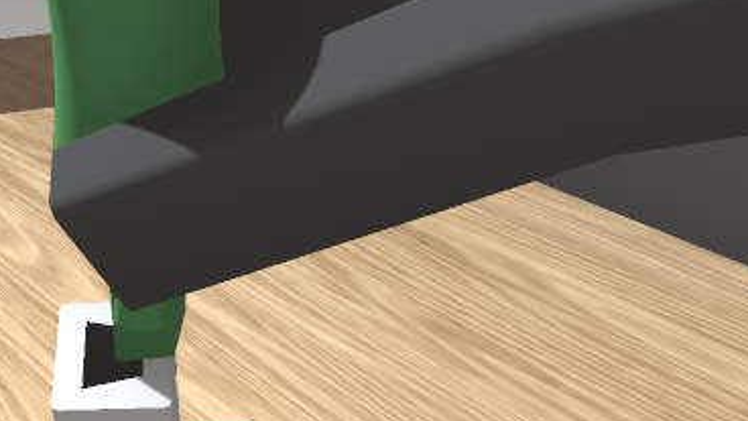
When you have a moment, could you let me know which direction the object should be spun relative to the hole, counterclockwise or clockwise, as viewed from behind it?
Counterclockwise
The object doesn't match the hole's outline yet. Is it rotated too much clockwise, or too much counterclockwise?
It's rotated too much clockwise.
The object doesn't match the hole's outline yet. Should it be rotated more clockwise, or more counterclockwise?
It should be rotated more counterclockwise.
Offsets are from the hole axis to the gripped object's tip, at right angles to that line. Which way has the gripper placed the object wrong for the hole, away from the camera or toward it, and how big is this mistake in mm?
Away from the camera, 1.5 mm.
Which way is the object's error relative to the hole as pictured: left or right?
Right
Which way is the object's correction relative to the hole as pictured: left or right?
Left
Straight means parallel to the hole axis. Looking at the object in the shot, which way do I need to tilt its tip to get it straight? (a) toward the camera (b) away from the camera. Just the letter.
a
